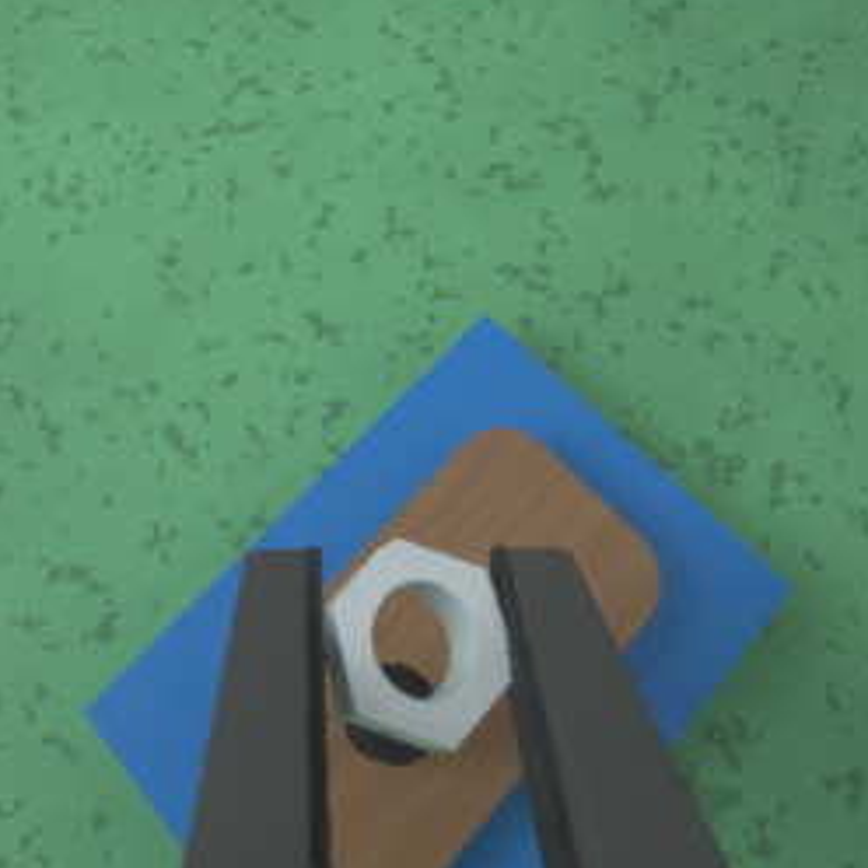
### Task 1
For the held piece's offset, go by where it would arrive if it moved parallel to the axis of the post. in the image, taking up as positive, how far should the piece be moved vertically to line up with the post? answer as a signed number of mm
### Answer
-6 mm
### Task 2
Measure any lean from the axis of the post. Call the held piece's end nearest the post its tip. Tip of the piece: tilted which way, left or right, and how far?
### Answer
11° to the left
